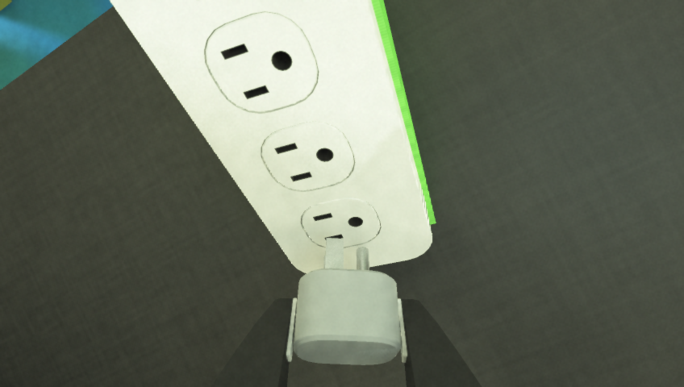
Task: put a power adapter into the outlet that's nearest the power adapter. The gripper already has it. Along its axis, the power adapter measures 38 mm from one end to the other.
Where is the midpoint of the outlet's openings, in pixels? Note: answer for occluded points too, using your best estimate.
(341, 225)

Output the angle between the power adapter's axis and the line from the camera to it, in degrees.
59

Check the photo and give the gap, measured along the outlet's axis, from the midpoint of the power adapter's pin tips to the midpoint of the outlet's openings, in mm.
8.4

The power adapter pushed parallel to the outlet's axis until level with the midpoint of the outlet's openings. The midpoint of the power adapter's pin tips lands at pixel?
(347, 231)

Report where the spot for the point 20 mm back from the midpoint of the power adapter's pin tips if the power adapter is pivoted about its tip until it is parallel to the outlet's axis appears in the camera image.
(346, 294)

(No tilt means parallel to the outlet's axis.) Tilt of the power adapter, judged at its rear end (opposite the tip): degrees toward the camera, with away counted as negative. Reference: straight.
-8°

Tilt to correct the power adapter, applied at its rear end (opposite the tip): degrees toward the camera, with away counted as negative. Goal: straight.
8°

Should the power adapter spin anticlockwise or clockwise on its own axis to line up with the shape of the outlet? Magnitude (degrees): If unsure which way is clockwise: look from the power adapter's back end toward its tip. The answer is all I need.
24 degrees anticlockwise

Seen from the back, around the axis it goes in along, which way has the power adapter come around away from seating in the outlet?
Clockwise

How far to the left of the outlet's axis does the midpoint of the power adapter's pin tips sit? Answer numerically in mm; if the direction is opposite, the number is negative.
-2.4

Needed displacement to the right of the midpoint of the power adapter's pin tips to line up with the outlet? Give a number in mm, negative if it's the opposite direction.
-2.4

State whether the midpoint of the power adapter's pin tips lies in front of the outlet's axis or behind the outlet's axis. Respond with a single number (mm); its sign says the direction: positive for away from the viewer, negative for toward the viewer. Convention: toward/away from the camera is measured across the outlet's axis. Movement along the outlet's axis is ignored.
3.8
